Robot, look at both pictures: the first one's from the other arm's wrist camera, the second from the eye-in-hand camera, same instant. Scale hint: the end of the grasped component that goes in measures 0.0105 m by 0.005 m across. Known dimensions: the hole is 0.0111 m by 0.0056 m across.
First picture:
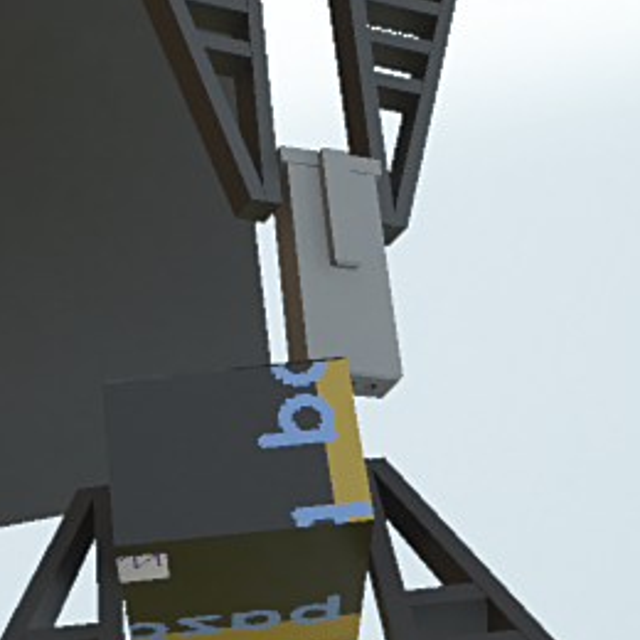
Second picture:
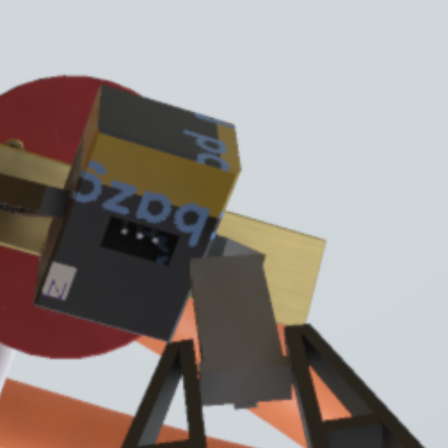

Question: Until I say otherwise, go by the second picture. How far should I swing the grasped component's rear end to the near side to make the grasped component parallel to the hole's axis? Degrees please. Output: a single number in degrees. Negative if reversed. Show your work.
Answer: If it were straight, the grasped component would be seen about 33° from end-on
It's seen about 34° from end-on
Its rear end leans 34 - 33 = 1° to the far side, so its leading end points to the near side
So: 1

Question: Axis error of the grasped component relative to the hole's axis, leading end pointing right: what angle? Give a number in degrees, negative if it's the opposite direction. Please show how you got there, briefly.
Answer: Leading end at (225, 269)
20 mm back along its center line: (240, 353)
If it were straight, that would be at (234, 351)
The difference has a component of 6.2 px right
At about 7.43 px/mm, that's 6.2 / 7.43 = 0.8 mm
Its rear end leans asin(0.8 / 20) = 2° that way, so its leading end points left
So: -2

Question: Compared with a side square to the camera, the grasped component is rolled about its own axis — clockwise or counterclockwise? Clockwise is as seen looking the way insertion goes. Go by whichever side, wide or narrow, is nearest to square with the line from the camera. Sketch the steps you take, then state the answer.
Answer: Across its leading end, its midline runs from (190, 272) to (260, 267)
Square to the camera, that would run from (190, 275) to (260, 263)
So it's rolled about 7° clockwise
So: clockwise

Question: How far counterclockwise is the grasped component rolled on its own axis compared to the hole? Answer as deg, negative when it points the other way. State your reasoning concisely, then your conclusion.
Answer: Across its leading end, its midline runs from (190, 272) to (260, 267)
Matched to the hole, that would run from (192, 260) to (258, 278)
So it's rolled about 21° counterclockwise
So: 21

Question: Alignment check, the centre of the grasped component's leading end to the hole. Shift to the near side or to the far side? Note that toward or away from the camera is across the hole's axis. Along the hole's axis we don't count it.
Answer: near side

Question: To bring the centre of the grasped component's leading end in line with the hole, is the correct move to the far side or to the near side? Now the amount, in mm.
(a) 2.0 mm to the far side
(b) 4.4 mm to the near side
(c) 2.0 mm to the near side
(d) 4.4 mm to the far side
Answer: c

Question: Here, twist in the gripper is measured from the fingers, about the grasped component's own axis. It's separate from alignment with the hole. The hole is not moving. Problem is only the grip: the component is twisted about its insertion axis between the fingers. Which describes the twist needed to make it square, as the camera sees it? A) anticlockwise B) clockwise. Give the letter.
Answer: A

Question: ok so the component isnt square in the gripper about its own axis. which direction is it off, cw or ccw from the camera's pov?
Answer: cw
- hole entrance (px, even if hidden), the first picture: (233, 439)
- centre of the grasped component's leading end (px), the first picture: (347, 384)
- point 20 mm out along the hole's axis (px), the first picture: (211, 264)
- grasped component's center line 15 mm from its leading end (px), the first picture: (331, 257)
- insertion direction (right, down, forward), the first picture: [0.09, 0.79, -0.61]
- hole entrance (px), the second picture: (139, 241)
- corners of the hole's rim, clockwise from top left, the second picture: (111, 215), (180, 235), (168, 266), (99, 246)
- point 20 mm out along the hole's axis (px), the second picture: (139, 318)
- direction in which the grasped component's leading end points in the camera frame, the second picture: [-0.08, -0.35, 0.93]
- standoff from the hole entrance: 6.0 mm
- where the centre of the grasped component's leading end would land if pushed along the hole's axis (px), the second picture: (223, 248)
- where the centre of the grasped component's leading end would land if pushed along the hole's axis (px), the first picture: (356, 438)

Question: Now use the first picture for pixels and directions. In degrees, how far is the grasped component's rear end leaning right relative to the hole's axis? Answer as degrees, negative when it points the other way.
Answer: 3

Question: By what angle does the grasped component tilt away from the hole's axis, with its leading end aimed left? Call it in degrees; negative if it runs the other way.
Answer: 3
